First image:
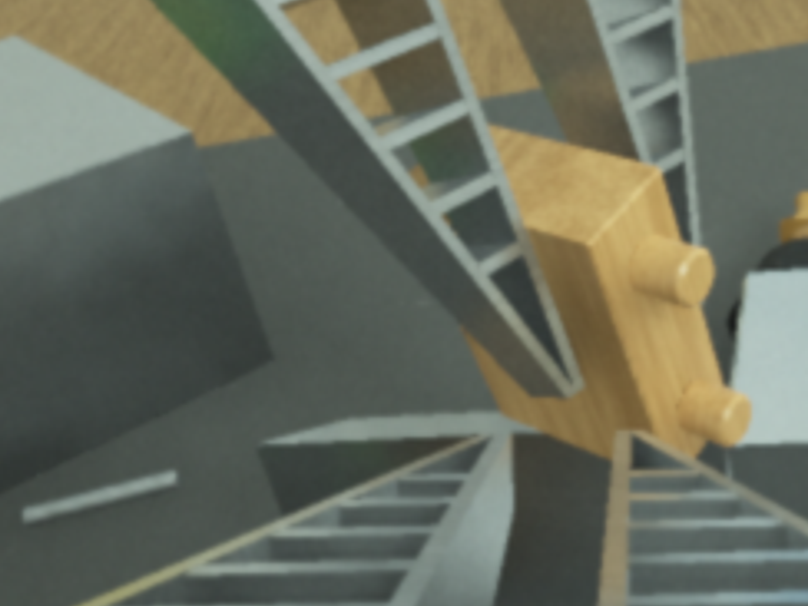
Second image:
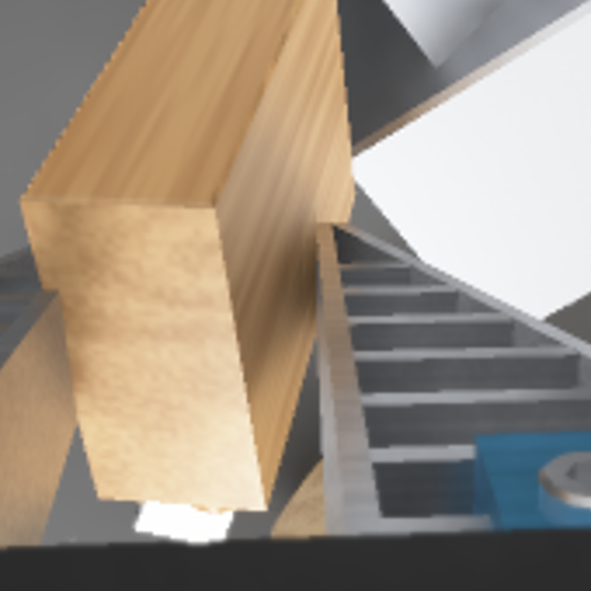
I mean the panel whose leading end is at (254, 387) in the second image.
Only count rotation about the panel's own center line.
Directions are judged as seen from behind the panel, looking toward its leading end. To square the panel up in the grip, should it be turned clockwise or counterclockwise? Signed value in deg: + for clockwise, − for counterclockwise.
-12.4
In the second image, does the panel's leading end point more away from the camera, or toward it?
away
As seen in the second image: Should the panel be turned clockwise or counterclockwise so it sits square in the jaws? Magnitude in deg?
12.4° counterclockwise
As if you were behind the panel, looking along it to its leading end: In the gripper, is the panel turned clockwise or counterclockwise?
clockwise
